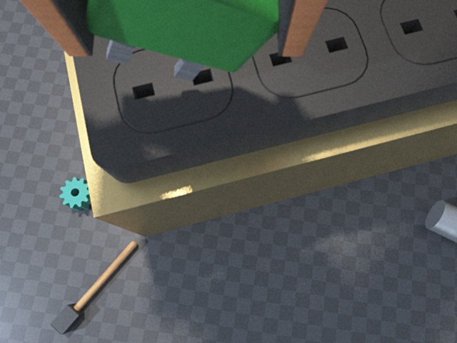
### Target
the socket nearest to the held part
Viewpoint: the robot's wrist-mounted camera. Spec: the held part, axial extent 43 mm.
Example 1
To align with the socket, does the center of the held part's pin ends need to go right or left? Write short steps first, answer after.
Bottom at (151, 66), socket at (173, 84)
Gap along the axis ≈ 14.6 mm
Pushed straight in, it lands at (159, 87)
Its miss has a component of 14.0 px left
Scale that way ≈ 2.74 px/mm
Offset = 14.0 / 2.74 = 5.1 mm
Final answer: right
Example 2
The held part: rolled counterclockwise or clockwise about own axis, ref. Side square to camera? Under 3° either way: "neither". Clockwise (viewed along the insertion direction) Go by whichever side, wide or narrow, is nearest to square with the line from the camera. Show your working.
Across its bottom, its midline runs from (106, 55) to (191, 76)
Square to the camera, that would run from (111, 40) to (188, 90)
So it's rolled about 23° counterclockwise
Final answer: counterclockwise
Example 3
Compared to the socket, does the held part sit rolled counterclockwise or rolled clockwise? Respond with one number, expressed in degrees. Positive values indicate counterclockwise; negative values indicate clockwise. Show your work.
Across its bottom, its midline runs from (106, 55) to (191, 76)
Matched to the socket, that would run from (107, 65) to (190, 66)
So it's rolled about 15° clockwise
Final answer: -15
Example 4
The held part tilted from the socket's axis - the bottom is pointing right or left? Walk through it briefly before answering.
Bottom at (151, 66)
30 mm back along its center line: (183, 10)
If it were straight, that would be at (126, 3)
The difference has a component of 52.0 px right
At about 3.94 px/mm, that's 52.0 / 3.94 = 13.2 mm
Its top leans asin(13.2 / 30) = 26° that way, so its bottom points left
Final answer: left
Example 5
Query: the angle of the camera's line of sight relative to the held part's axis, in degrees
33
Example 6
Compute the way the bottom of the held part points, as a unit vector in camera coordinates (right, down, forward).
[-0.46, 0.23, 0.86]
